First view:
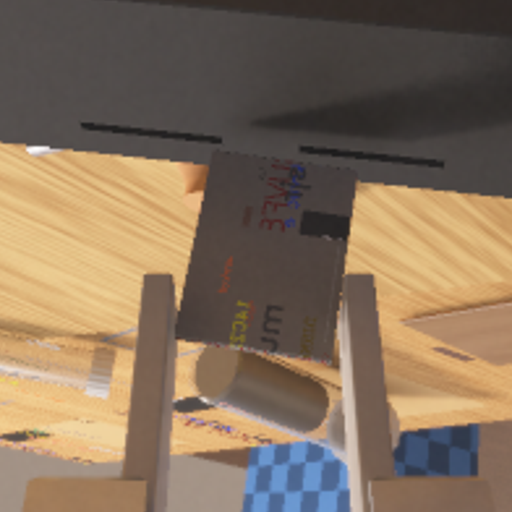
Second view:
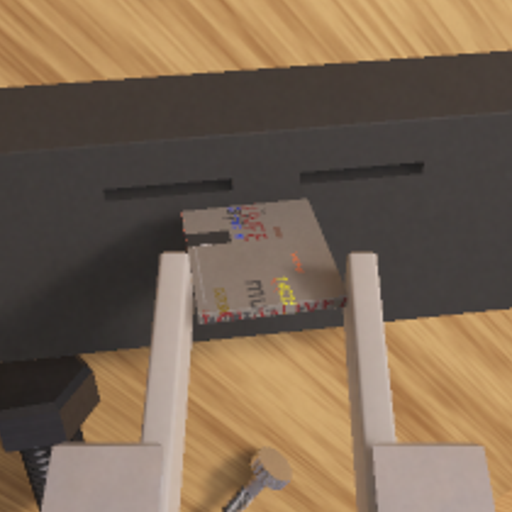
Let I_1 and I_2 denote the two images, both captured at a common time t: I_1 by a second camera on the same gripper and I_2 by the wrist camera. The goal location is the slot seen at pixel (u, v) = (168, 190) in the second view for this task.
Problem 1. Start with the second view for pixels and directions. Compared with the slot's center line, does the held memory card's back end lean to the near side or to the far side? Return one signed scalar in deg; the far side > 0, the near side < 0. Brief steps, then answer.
If it were straight, the held memory card would be seen about 31° from end-on
It's seen about 31° from end-on
Its back end leans 31 - 31 = 0°
Final answer: 0
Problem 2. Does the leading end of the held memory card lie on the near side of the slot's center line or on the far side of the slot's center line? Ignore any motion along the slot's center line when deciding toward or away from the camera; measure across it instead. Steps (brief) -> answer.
The second view: leading end at (245, 209), slot at (168, 190)
The first view: leading end at (285, 162), slot at (371, 156)
Let g be the gap along the axis, d the offset away from the second view's camera, and s the offset to the right in the second view
s ≈ 13.8 mm
In the second view it looks 4.6 mm out along the axis: 0.48 g + 0.87 d - 0.08 s = 4.6
In the first view it looks 2.2 mm out along the axis: 0.89 g - 0.46 d + 0.01 s = 2.2
Solving: g = 4.4 mm, d = 4.1 mm
Final answer: far side
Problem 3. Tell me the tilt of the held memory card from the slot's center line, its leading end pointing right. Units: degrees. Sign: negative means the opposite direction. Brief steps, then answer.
Leading end at (245, 209)
30 mm back along its center line: (272, 303)
If it were straight, that would be at (265, 303)
The difference has a component of 6.4 px right
At about 6.28 px/mm, that's 6.4 / 6.28 = 1.0 mm
Its back end leans asin(1.0 / 30) = 2° that way, so its leading end points left
Final answer: -2
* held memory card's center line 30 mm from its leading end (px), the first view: (254, 337)
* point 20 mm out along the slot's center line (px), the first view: (360, 268)
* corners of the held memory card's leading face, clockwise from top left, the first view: (212, 149), (358, 169), (357, 175), (213, 155)
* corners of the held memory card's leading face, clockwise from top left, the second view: (181, 211), (307, 198), (307, 207), (182, 220)
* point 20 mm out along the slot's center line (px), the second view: (172, 246)
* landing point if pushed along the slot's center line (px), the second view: (242, 198)
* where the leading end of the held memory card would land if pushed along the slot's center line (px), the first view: (288, 138)
